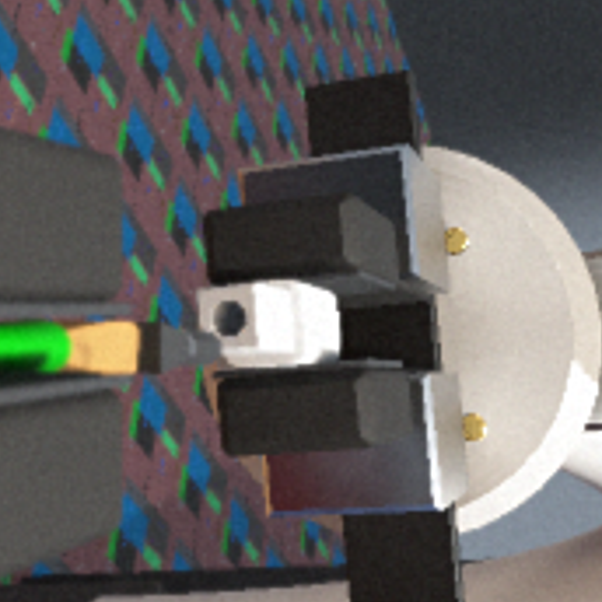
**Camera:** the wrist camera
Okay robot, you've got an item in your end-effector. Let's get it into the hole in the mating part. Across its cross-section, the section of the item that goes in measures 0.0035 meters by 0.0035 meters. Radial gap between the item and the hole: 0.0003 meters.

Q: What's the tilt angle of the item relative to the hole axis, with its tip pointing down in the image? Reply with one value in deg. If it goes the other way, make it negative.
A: -1

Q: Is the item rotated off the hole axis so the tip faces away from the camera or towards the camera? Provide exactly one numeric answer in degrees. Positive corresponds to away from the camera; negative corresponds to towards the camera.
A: 0

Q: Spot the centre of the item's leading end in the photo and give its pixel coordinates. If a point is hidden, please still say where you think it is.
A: (206, 348)

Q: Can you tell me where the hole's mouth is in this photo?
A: (228, 318)

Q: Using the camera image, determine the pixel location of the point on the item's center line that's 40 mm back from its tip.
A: (44, 347)

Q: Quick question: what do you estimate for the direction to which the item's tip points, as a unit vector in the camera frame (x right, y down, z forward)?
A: [0.37, 0.03, 0.93]

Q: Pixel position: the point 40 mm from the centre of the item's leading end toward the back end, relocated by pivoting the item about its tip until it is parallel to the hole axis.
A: (48, 337)

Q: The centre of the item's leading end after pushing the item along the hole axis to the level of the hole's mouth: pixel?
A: (228, 349)

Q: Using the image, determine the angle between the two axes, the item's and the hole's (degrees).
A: 1°
